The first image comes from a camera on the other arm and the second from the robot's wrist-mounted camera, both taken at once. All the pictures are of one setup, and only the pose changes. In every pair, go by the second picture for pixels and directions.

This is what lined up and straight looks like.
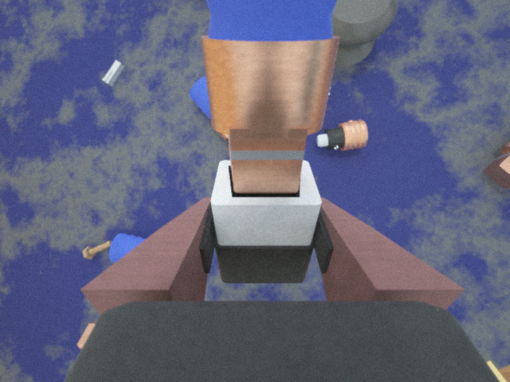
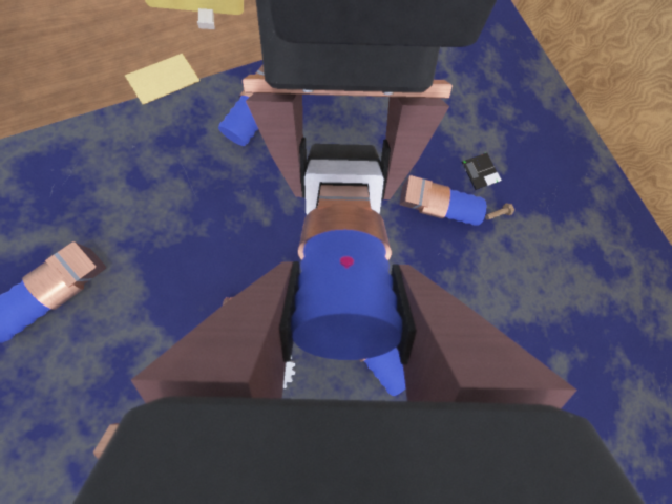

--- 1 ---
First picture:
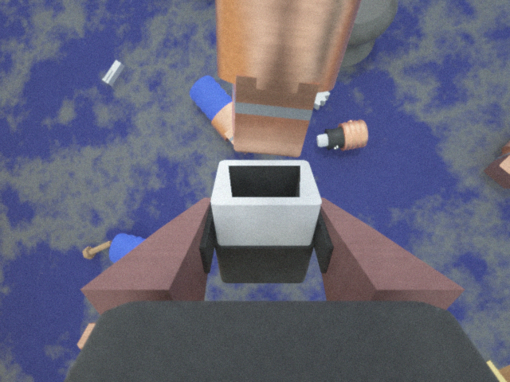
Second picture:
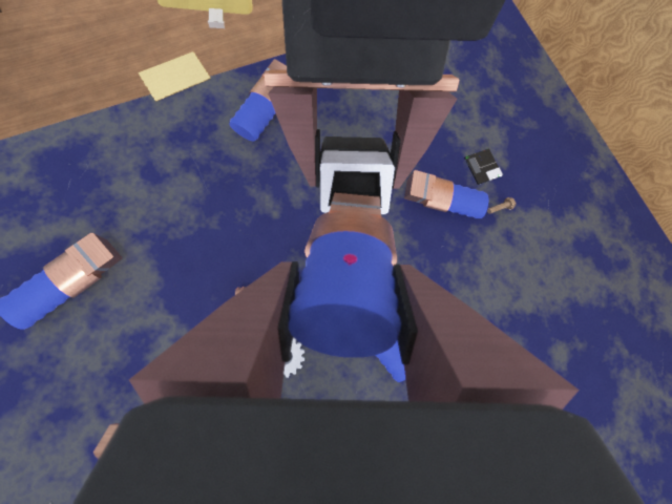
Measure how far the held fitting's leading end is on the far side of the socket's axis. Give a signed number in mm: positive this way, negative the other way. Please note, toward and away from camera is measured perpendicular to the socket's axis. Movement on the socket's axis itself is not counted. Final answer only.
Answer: 6.4
